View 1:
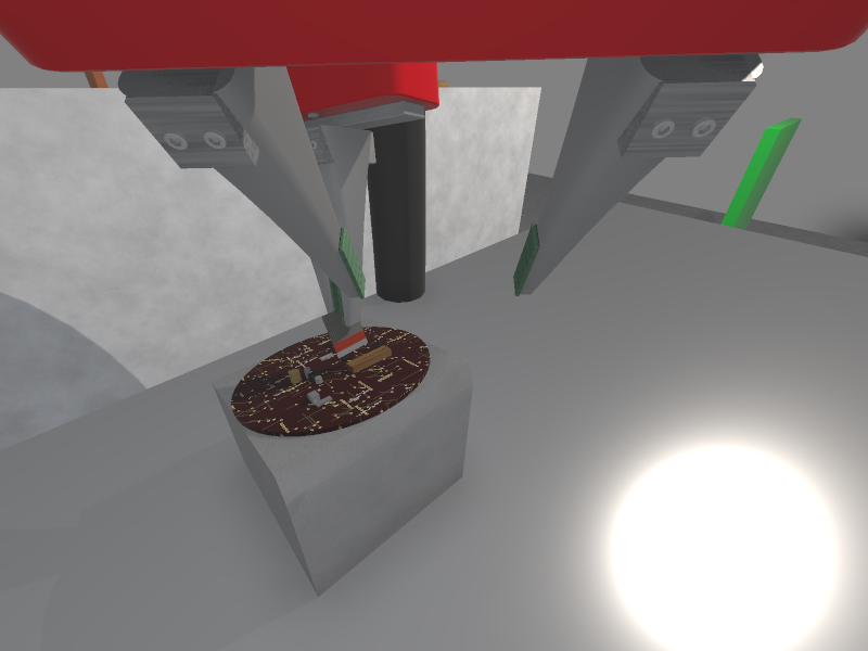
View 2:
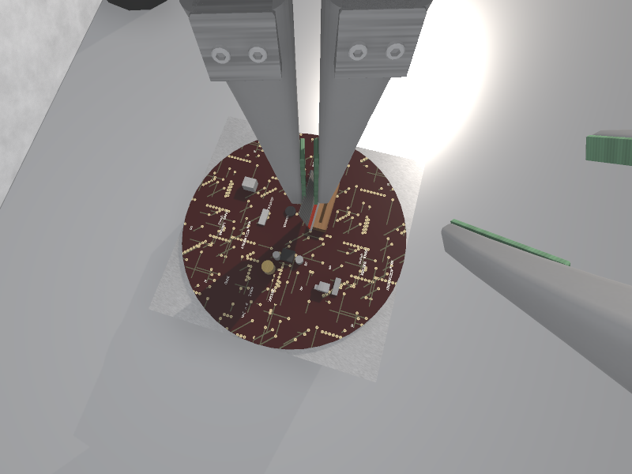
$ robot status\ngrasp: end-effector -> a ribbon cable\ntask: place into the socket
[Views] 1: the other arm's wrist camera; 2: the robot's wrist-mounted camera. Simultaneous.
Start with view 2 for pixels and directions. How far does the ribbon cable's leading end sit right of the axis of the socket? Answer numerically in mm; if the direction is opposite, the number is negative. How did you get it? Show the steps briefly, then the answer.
Leading end at (316, 211), socket at (325, 203)
Gap along the axis ≈ 7.4 mm
Pushed straight in, it lands at (316, 215)
Its miss has a component of 9.0 px left
Scale that way ≈ 1.68 px/mm
Offset = 9.0 / 1.68 = 5.4 mm
Answer: -5.4

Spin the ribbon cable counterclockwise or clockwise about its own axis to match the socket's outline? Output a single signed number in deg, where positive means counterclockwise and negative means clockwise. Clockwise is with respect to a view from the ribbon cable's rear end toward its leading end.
0

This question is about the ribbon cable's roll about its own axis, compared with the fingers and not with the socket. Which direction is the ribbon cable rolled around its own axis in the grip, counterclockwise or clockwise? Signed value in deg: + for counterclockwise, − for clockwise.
-17

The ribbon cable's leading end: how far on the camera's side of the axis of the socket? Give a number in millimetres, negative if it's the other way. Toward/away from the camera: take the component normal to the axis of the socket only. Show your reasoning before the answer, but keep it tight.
View 2: leading end at (316, 211), socket at (325, 203)
View 1: leading end at (353, 350), socket at (368, 355)
Let g be the gap along the axis, d the offset away from view 2's camera, and s the offset to the right in view 2
s ≈ -5.4 mm
In view 2 it looks -4.6 mm out along the axis: 0.36 g + 0.93 d + 0.03 s = -4.6
In view 1 it looks 6.0 mm out along the axis: 0.89 g + 0.3 d - 0.33 s = 6.0
Solving: g = 7.3 mm, d = -7.6 mm
Answer: 7.6
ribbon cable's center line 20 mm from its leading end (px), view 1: (343, 324)
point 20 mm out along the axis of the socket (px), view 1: (362, 330)
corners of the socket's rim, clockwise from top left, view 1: (353, 362), (382, 348), (383, 349), (354, 363)
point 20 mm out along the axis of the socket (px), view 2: (325, 190)
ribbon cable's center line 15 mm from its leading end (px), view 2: (311, 202)
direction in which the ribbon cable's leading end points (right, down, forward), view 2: [0.21, 0.27, 0.94]
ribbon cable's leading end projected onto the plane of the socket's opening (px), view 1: (355, 359)

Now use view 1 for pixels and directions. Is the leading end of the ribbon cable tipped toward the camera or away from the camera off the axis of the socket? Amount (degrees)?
6 degrees toward

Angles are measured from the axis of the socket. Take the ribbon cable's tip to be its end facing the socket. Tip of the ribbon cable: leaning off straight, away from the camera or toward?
Toward
